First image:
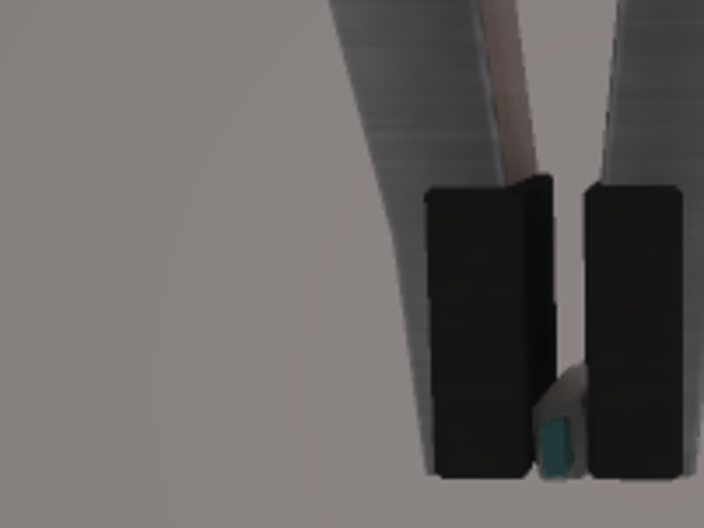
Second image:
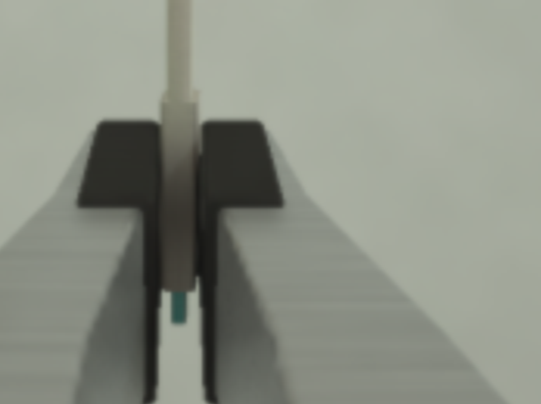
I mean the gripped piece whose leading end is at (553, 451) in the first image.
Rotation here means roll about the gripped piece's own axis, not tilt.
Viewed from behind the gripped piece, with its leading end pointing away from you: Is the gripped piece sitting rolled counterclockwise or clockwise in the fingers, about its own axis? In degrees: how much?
6 deg clockwise
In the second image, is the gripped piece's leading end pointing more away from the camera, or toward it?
away
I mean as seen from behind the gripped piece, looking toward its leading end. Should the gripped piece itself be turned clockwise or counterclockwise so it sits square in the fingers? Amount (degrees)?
6 deg counterclockwise
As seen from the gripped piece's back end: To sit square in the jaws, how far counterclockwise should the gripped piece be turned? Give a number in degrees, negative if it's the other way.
6
